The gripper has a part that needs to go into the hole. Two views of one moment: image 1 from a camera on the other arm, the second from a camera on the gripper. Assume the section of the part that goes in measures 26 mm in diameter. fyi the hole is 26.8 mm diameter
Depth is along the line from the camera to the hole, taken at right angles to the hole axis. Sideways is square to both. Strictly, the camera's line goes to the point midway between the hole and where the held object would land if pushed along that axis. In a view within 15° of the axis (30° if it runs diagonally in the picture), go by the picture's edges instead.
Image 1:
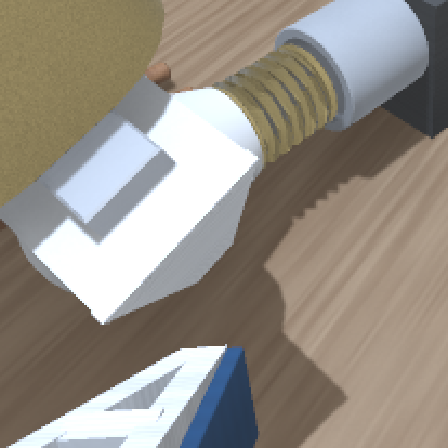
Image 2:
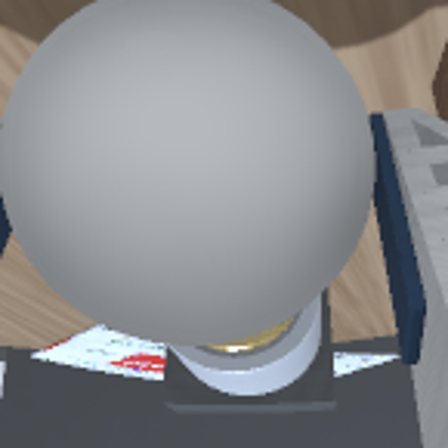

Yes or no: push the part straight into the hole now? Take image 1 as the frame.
Yes. It's lined up and straight, so slide it straight in.
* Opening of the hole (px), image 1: (312, 80)
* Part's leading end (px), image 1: (308, 83)
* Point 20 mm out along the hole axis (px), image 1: (253, 117)
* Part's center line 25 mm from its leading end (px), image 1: (233, 129)
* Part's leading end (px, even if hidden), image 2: (233, 290)
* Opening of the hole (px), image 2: (233, 292)
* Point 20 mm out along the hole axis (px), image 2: (221, 259)
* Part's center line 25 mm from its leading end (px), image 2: (216, 246)
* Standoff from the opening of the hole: 1.4 mm
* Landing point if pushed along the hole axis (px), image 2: (233, 292)
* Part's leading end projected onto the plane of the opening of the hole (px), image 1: (312, 80)
